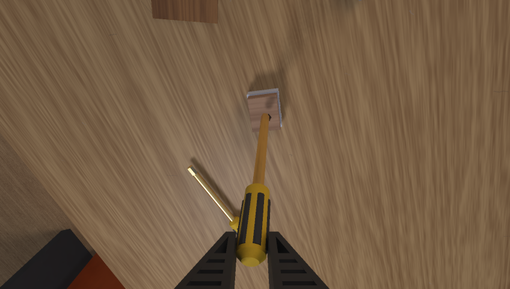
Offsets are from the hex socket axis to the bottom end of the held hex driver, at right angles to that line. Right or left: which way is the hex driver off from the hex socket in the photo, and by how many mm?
Left, 1.8 mm

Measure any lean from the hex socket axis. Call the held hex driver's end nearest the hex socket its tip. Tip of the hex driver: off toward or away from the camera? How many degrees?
Toward, 11°

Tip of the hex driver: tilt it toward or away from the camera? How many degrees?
Away, 11°

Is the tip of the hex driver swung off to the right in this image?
No.

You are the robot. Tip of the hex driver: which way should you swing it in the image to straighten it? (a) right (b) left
a

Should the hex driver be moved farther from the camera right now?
Yes
